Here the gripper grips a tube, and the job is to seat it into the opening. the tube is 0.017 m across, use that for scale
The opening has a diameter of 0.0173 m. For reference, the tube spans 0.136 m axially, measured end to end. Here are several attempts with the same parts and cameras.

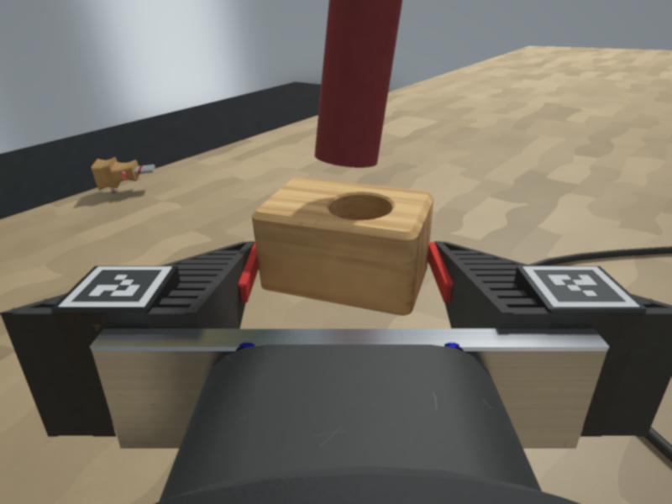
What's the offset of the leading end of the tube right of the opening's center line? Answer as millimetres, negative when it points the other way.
-4

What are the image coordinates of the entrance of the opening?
[360, 205]

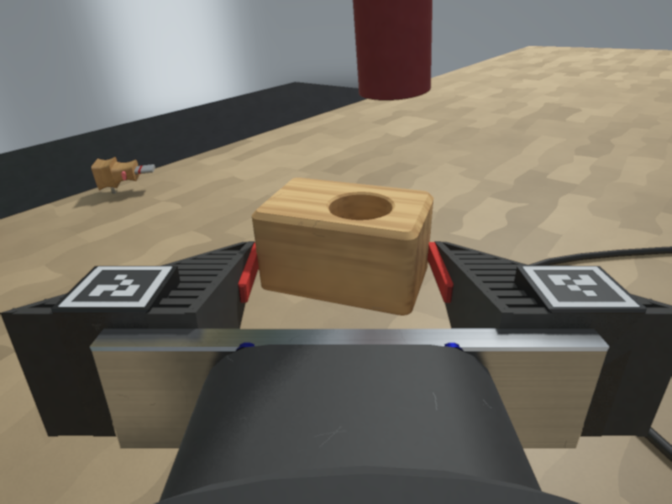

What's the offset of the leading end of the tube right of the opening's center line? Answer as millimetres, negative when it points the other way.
8

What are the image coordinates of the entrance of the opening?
[360, 205]

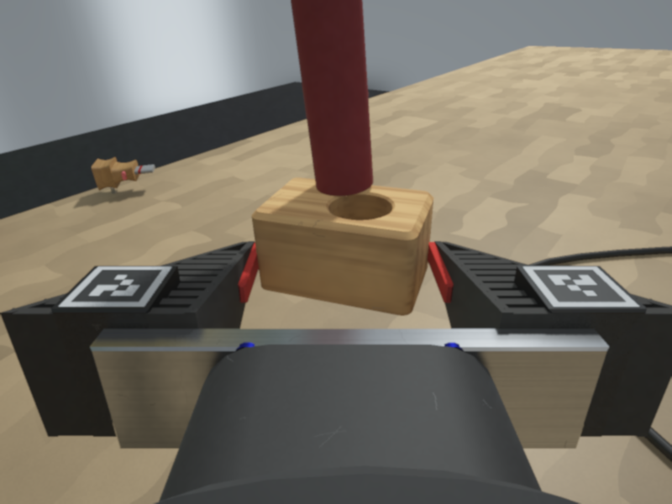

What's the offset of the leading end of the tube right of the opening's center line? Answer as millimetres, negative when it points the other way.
-4

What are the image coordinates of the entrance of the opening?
[360, 205]

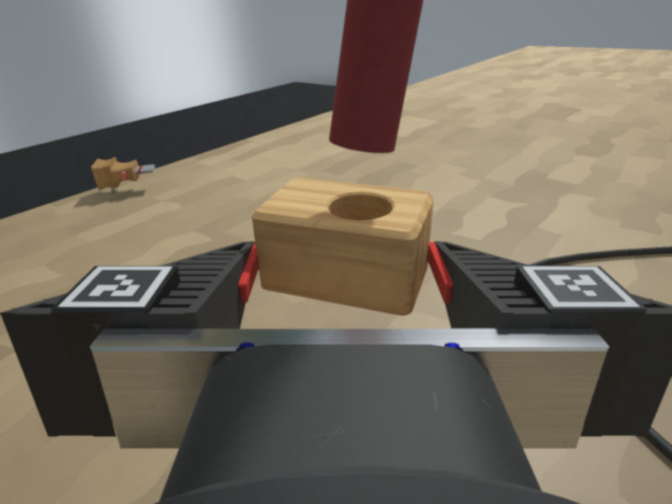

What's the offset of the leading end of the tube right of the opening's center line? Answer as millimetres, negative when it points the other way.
0

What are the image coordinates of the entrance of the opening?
[360, 205]

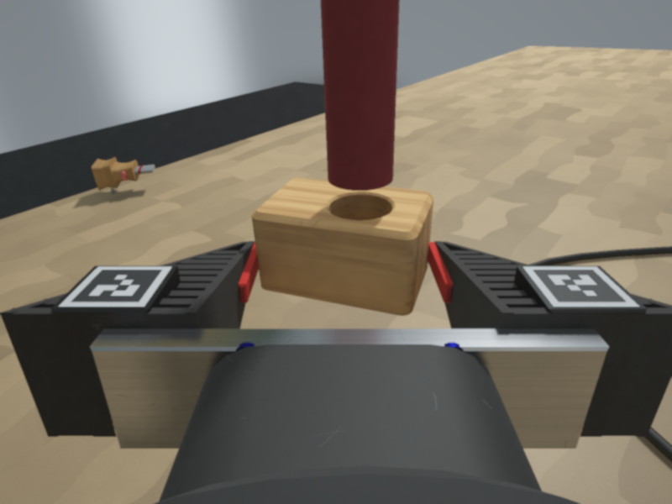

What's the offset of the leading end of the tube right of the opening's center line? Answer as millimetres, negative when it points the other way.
0

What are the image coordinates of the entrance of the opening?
[360, 205]

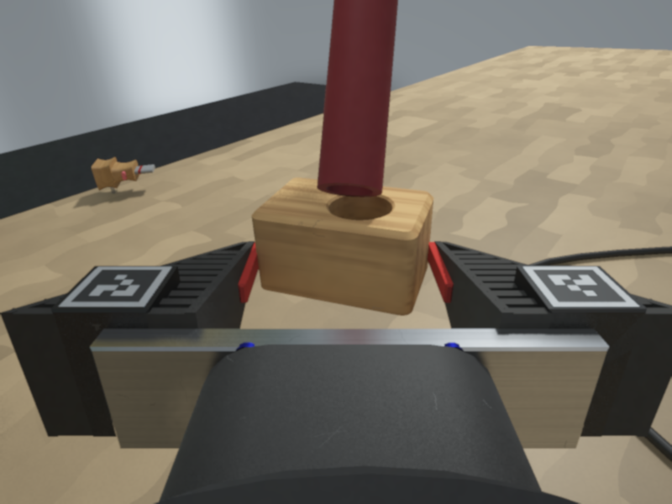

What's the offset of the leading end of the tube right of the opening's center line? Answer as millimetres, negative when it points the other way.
-3

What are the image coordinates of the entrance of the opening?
[360, 205]

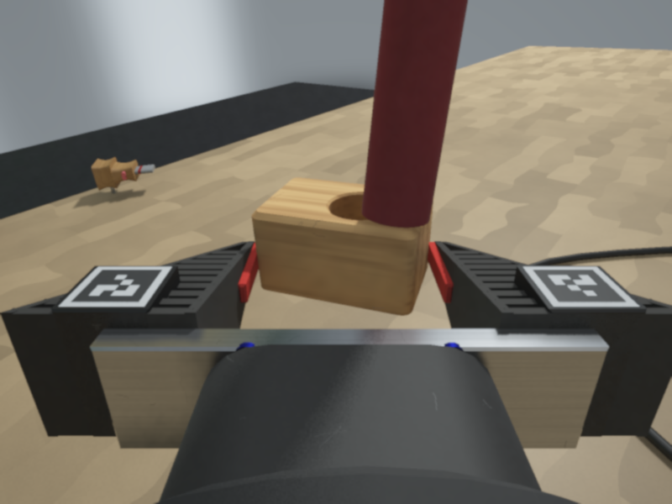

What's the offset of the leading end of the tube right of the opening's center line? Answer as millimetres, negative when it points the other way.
9

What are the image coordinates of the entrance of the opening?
[360, 205]

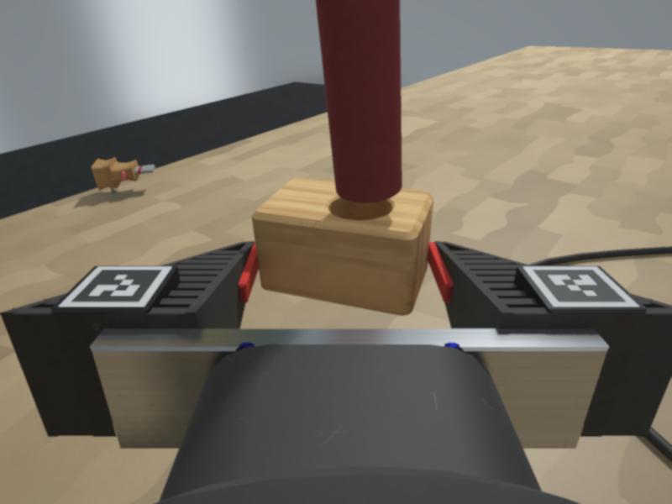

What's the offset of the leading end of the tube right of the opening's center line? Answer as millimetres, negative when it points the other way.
2

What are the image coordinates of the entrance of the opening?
[360, 205]
